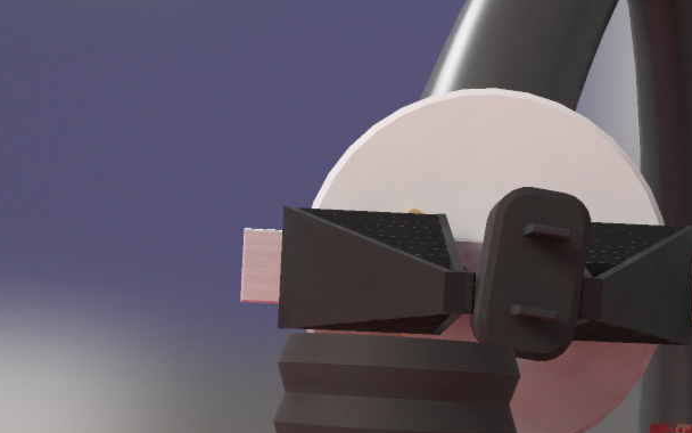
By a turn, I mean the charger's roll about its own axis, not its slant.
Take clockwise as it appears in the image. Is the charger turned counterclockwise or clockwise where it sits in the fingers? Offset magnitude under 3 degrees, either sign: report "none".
clockwise
